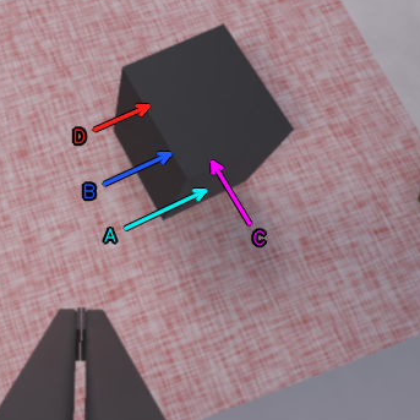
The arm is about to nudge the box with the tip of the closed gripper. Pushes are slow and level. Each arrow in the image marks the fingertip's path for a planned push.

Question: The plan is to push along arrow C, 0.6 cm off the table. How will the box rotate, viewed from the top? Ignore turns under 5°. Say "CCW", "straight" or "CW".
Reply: CCW
